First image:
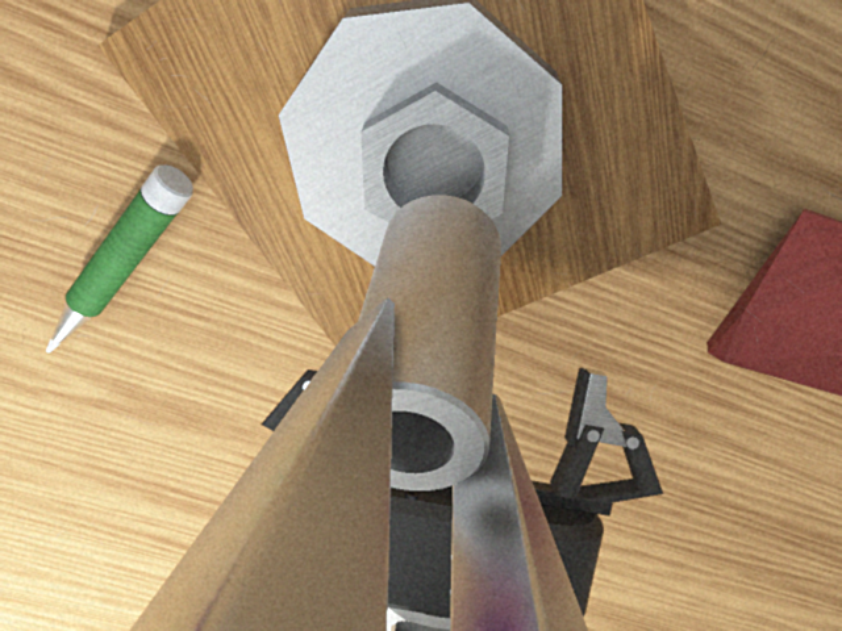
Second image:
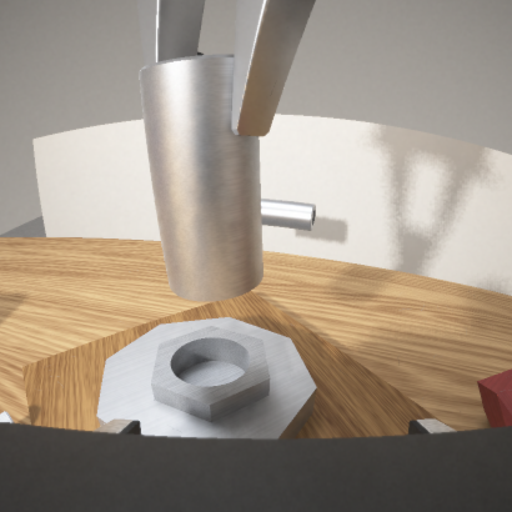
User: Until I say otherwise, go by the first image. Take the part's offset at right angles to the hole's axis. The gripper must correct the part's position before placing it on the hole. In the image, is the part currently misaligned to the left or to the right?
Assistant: To the right

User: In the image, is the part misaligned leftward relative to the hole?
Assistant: No

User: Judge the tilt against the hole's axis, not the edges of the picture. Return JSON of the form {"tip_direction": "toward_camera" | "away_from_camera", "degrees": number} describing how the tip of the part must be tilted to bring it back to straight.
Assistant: {"tip_direction": "away_from_camera", "degrees": 5}

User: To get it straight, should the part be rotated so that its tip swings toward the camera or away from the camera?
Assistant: Away from the camera

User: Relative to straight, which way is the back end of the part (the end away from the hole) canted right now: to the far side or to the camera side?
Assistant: Far side

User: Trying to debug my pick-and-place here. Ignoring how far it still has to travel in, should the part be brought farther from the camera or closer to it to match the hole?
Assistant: Closer

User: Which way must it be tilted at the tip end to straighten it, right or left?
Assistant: left

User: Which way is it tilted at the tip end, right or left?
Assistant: right
